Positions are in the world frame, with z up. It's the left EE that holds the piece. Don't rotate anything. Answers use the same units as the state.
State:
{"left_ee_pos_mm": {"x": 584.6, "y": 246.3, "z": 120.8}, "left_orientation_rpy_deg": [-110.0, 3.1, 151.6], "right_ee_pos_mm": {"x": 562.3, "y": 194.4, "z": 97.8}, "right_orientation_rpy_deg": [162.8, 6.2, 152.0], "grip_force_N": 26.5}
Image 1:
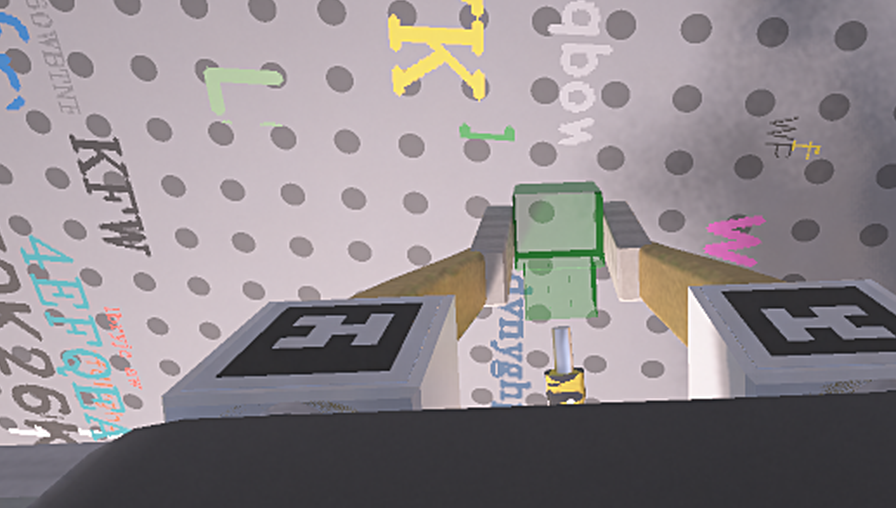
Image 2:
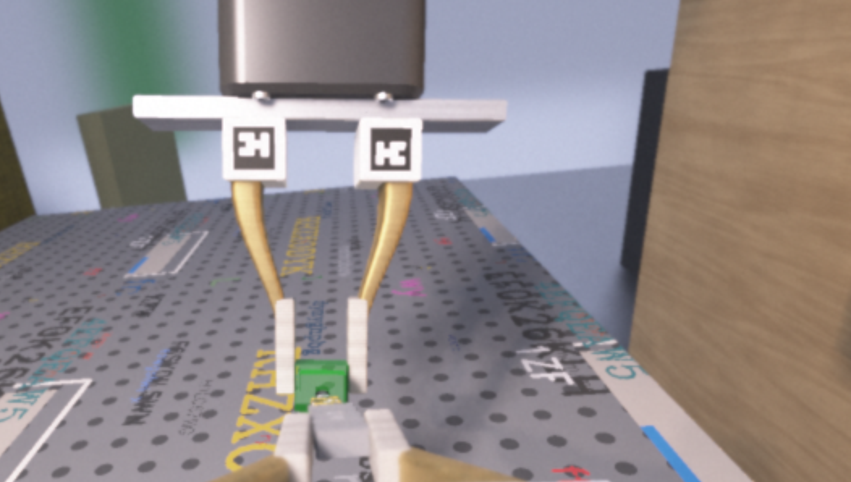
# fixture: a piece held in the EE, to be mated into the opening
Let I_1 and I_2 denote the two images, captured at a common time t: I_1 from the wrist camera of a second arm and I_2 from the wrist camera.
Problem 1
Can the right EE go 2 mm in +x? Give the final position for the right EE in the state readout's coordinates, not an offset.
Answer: {"x": 564.3, "y": 194.4, "z": 97.8}
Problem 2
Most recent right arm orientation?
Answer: [162.8, 6.2, 152.0]
